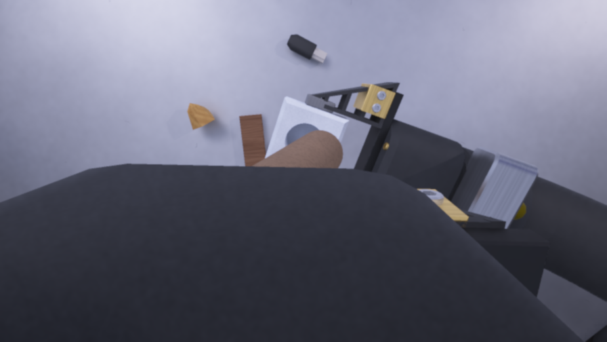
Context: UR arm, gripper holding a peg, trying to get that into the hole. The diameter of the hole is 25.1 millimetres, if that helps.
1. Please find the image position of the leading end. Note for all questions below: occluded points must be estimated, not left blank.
(320, 152)
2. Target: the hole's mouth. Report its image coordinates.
(304, 142)
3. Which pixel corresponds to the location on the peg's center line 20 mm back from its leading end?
(312, 160)
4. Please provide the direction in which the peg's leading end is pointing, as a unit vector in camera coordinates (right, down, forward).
[0.24, -0.25, 0.94]
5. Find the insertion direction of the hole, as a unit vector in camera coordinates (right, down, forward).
[0.02, -0.26, 0.96]
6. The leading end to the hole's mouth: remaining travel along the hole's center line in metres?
Can't tell exactly from nearly end-on: probably 0.0220 to 0.0440 m. A side view would help.
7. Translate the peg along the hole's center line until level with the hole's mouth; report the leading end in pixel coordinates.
(318, 142)
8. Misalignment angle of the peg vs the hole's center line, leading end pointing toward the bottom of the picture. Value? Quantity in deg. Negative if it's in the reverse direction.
0
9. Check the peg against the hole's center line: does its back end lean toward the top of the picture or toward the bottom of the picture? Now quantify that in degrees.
0°
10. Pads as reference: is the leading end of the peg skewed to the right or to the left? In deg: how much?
13° right
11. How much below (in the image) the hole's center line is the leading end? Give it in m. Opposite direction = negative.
-0.0003
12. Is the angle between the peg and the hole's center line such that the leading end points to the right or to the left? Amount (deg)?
13° right
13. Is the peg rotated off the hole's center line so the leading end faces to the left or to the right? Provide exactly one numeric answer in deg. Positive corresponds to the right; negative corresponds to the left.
13
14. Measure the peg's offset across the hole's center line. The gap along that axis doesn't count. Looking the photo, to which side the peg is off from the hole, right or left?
Right
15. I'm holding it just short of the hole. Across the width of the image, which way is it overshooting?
To the right.
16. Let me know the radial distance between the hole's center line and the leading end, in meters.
0.0092
